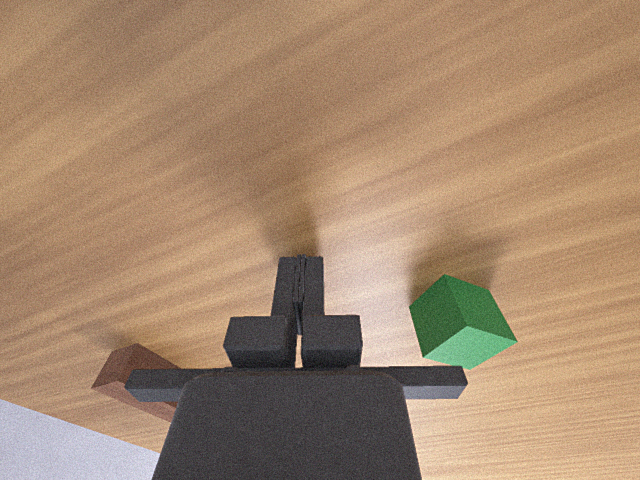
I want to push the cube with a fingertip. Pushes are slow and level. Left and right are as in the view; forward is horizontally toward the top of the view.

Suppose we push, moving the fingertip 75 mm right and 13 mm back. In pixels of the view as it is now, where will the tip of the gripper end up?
(465, 292)

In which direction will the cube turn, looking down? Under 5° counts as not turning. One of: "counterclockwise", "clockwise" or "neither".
clockwise
